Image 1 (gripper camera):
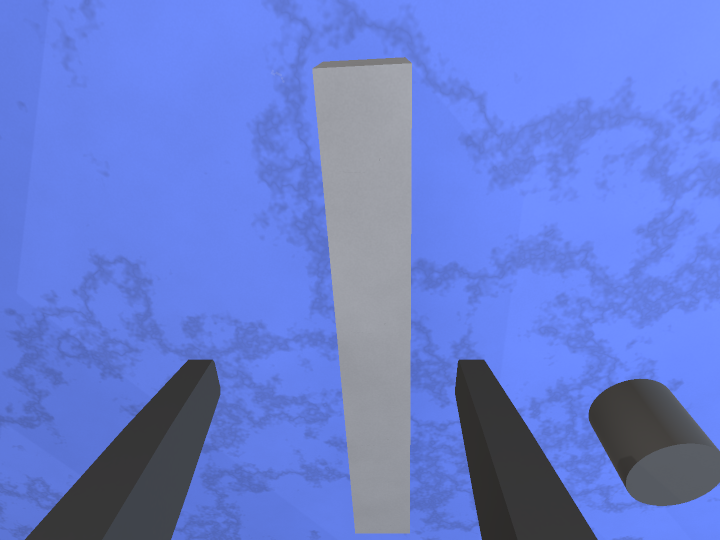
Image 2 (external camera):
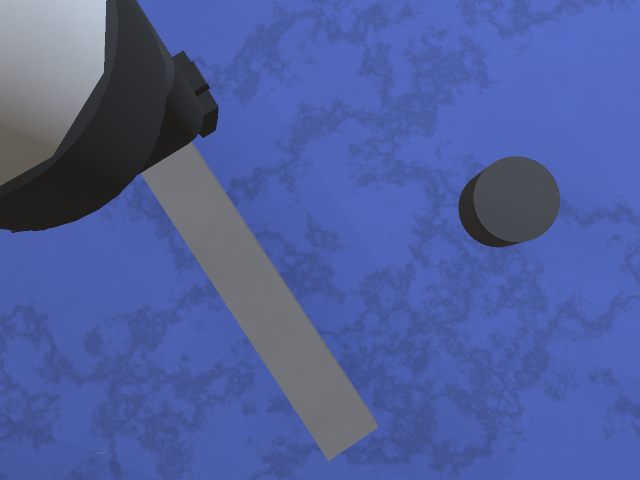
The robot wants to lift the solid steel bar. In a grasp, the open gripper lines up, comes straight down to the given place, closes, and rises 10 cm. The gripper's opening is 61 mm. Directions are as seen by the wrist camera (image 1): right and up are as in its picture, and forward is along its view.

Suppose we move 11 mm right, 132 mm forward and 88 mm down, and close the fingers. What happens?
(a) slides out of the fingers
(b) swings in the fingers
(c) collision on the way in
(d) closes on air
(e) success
b

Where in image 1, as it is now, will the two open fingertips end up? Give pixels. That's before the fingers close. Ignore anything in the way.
(313, 477) and (424, 478)

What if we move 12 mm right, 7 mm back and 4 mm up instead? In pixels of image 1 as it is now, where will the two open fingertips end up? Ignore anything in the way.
(259, 365) and (513, 365)

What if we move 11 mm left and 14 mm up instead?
(173, 322) and (411, 321)

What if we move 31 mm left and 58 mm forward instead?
(186, 339) and (343, 339)

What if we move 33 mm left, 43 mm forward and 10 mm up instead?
(163, 318) and (335, 317)

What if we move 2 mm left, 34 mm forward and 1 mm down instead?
(243, 355) and (427, 355)

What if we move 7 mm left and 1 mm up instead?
(189, 371) and (427, 372)
